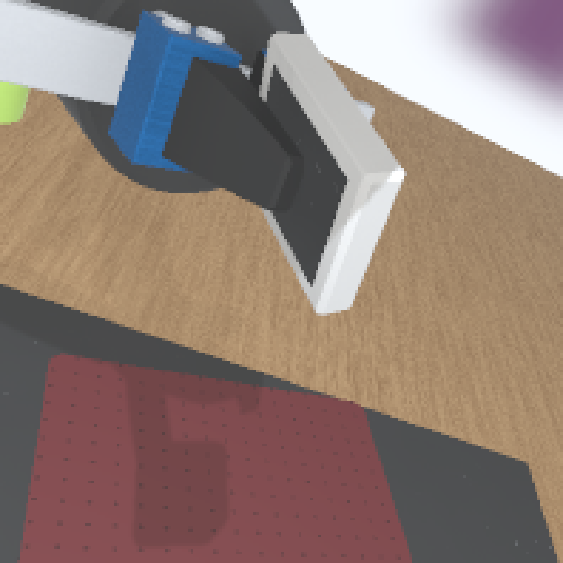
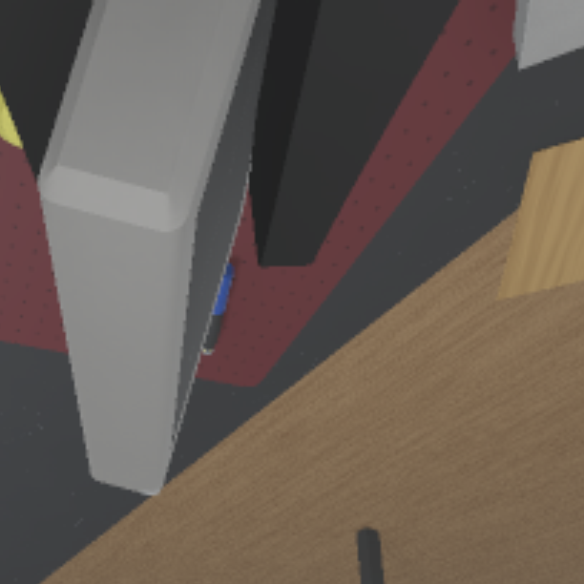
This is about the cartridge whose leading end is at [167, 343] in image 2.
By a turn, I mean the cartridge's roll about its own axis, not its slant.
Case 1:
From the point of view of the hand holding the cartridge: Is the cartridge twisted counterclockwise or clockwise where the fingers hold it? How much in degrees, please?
Clockwise, 17.9°
